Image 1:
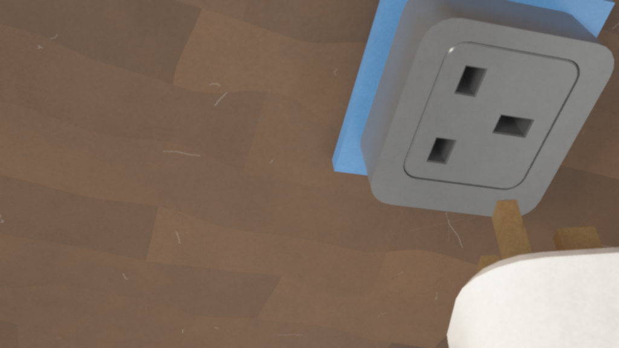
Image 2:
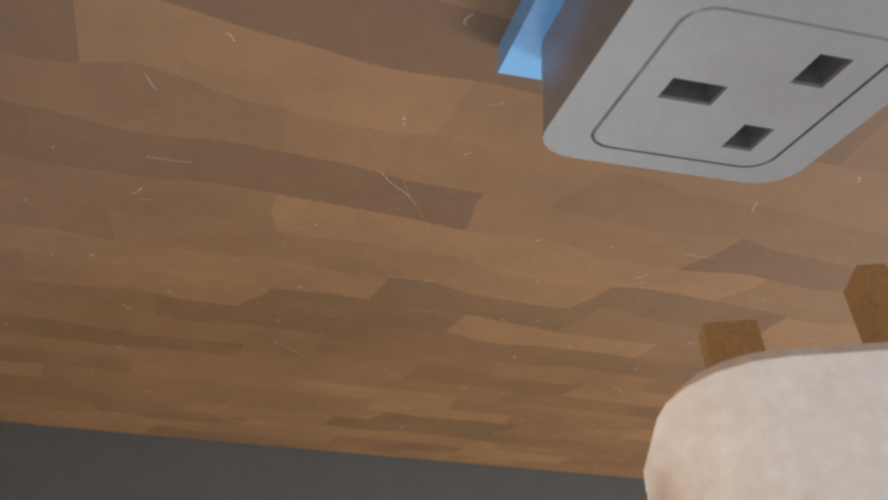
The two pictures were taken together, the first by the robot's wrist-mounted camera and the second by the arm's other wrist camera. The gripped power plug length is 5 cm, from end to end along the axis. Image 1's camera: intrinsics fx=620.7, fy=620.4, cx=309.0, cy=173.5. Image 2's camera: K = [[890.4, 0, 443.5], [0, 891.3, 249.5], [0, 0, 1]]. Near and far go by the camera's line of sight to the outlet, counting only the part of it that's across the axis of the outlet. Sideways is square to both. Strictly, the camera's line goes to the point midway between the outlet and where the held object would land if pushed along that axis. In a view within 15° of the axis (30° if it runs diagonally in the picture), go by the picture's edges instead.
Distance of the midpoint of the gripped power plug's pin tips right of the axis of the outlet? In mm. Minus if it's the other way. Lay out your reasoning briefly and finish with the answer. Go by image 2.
Tip at (776, 323), outlet at (732, 98)
Gap along the axis ≈ 41.0 mm
Pushed straight in, it lands at (746, 90)
Its miss has a component of 15.3 px right
Scale that way ≈ 6.26 px/mm
Offset = 15.3 / 6.26 = 2.4 mm
Final answer: 2.4
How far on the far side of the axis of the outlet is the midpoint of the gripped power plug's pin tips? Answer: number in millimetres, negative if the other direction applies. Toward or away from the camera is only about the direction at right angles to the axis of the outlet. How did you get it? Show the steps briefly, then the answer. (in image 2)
Image 2: tip at (776, 323), outlet at (732, 98)
Image 1: tip at (538, 232), outlet at (488, 122)
Let g be the gap along the axis, d the offset away from image 2's camera, and s the offset to the right in image 2
s ≈ 2.4 mm
In image 2 it looks 34.0 mm out along the axis: 0.85 g + 0.52 d = 34.0
In image 1 it looks 26.4 mm out along the axis: 0.62 g - 0.77 d - 0.17 s = 26.4
Solving: g = 41.1 mm, d = -1.7 mm
Final answer: -1.7
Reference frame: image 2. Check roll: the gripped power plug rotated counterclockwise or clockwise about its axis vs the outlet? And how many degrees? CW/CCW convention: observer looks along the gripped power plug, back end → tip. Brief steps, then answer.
Across its tip, its midline runs from (699, 328) to (854, 318)
Matched to the outlet, that would run from (706, 315) to (844, 330)
So it's rolled about 18° counterclockwise
Final answer: Counterclockwise, 18 degrees
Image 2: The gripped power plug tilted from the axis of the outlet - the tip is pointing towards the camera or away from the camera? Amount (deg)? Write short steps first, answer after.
If it were straight, the gripped power plug would be seen about 72° from end-on
It's seen about 60° from end-on
Its back end leans 72 - 60 = 12° towards the camera, so its tip points away from the camera
Final answer: Away, 12 degrees
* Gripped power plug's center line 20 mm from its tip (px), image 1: (564, 317)
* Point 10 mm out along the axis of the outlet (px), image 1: (500, 143)
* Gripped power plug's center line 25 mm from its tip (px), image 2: (826, 481)
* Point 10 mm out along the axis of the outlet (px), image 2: (738, 150)
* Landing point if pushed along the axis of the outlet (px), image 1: (480, 130)
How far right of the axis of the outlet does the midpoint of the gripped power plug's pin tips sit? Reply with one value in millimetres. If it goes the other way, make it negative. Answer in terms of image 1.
-2.8
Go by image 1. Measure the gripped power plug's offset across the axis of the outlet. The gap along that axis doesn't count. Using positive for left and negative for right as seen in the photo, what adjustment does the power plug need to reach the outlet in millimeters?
-2.8 mm
